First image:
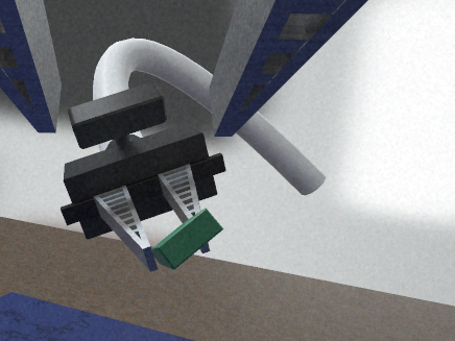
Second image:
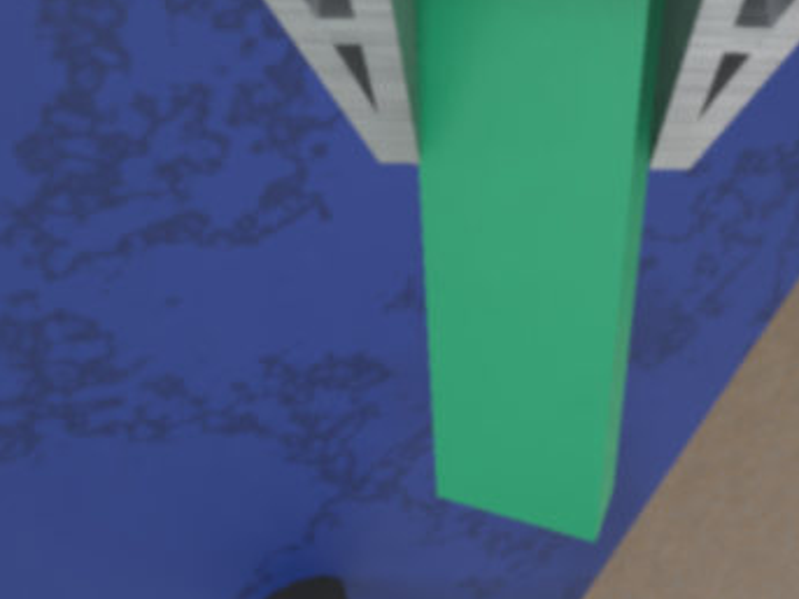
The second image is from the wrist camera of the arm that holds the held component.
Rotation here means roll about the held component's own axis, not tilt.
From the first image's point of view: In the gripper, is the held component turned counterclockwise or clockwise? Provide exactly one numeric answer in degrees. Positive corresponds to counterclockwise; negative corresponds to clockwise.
19
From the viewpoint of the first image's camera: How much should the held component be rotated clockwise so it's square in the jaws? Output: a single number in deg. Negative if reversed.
19
